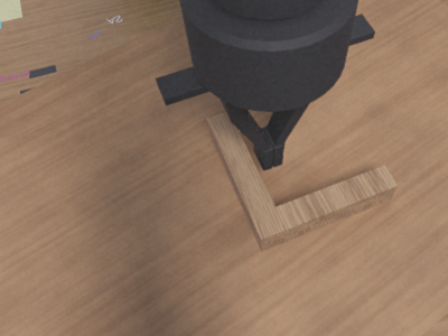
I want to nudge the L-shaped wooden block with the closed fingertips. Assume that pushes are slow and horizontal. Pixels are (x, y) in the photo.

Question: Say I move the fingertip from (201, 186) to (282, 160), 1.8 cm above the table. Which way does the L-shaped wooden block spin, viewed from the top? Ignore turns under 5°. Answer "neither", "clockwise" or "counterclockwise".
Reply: clockwise
